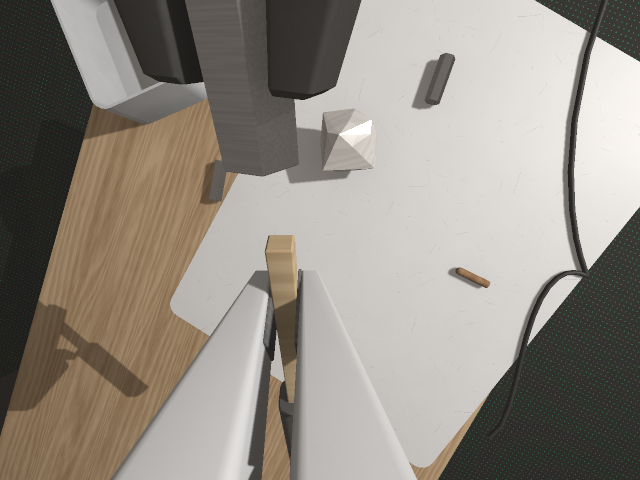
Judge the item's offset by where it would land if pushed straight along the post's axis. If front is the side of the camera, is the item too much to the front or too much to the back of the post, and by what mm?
Too much to the front, 0.7 mm.
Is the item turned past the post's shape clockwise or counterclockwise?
clockwise
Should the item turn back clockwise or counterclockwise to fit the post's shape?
counterclockwise
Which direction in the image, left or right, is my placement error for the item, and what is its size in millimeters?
Left, 1.6 mm
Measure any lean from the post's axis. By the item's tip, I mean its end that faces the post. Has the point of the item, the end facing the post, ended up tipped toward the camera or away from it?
Toward the camera
